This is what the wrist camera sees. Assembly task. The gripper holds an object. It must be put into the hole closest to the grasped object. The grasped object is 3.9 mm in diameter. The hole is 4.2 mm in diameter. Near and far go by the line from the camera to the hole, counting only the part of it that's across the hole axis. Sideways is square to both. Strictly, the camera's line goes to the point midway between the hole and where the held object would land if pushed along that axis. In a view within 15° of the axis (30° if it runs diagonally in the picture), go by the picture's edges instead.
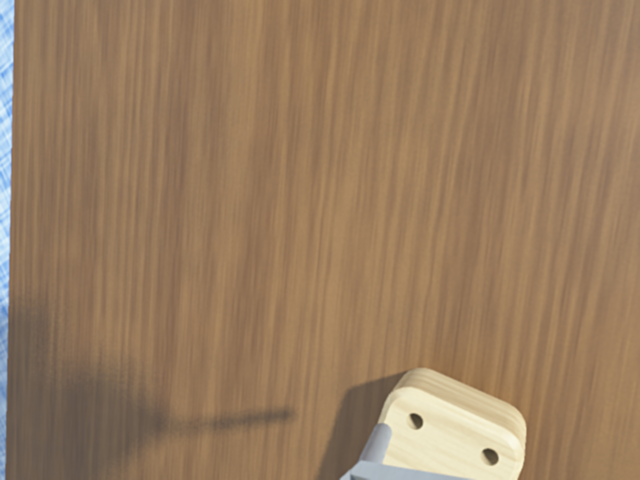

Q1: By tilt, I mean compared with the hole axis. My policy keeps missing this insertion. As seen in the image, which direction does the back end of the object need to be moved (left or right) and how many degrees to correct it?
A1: Left, 3 degrees
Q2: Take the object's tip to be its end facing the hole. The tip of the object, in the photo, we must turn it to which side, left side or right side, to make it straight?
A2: right
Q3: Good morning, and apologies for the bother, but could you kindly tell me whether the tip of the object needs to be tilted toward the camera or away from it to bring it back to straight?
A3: Toward
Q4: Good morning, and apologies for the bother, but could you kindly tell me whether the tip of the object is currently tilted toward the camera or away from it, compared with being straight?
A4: Away
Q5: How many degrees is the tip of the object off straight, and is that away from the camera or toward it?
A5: 14°, away from the camera
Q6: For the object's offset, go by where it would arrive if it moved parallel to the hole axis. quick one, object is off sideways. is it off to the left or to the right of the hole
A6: to the left
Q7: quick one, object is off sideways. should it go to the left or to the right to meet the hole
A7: to the right
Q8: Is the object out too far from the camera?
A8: No
